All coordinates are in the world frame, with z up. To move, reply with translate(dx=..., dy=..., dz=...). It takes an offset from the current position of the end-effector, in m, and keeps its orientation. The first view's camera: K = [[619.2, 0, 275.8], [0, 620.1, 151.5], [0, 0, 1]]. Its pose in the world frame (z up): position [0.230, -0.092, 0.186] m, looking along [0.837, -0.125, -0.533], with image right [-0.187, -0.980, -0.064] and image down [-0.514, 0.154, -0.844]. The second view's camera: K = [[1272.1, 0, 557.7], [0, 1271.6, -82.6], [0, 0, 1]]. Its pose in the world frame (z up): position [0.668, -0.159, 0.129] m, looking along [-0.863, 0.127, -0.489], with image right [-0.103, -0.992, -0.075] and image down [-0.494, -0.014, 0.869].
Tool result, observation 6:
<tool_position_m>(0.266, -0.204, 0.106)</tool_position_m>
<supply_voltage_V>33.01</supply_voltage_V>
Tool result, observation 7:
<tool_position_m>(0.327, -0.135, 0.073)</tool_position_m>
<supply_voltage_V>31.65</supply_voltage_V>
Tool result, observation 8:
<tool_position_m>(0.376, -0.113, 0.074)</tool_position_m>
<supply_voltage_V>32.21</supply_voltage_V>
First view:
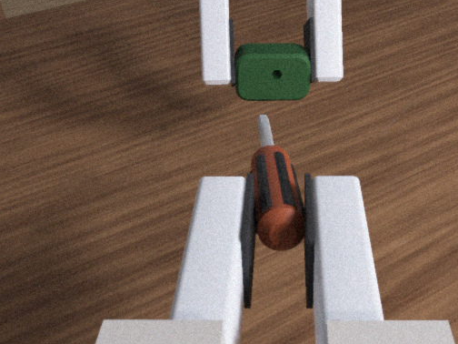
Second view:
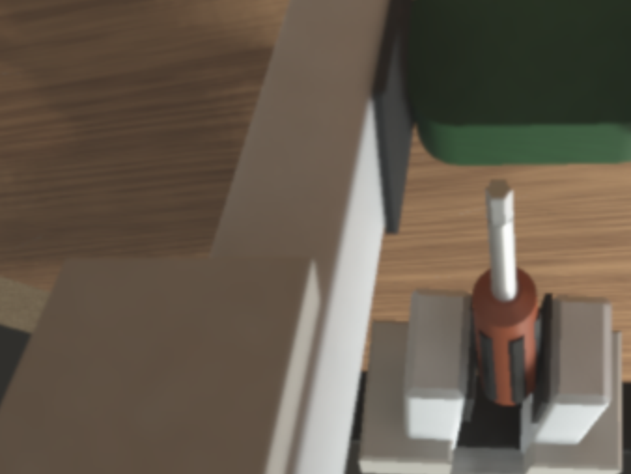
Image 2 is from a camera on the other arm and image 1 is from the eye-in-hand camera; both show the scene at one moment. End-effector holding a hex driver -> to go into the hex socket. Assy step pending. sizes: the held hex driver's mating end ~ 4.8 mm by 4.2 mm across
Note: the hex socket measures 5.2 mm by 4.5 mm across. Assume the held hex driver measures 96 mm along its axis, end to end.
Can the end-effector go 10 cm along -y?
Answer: translate(dx=0.000, dy=-0.100, dz=0.000)
